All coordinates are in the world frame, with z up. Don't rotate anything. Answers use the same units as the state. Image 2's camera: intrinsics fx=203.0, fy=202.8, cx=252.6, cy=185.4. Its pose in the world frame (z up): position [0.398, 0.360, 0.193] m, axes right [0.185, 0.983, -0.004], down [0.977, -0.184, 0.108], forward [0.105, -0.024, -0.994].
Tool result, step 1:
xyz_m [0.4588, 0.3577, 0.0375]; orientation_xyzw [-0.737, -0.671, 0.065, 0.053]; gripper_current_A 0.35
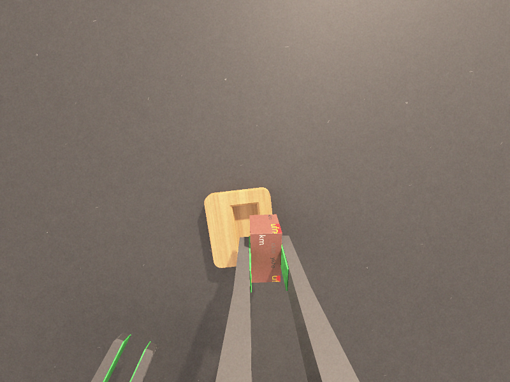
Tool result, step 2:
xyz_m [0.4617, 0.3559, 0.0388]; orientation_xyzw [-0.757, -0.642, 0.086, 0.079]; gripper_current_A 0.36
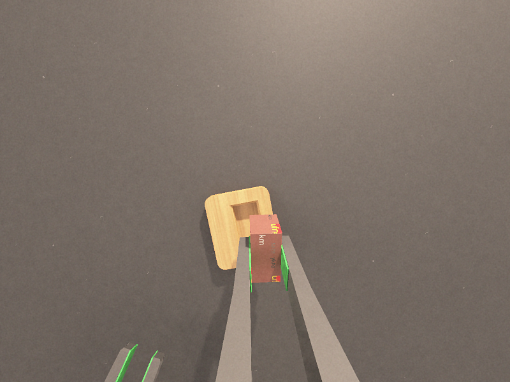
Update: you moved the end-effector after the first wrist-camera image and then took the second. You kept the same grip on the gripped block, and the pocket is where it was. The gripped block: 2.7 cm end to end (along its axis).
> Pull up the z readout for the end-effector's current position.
0.0388
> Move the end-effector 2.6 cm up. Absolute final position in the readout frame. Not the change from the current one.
[0.4617, 0.3559, 0.0648]
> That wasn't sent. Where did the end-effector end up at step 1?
[0.4588, 0.3577, 0.0375]
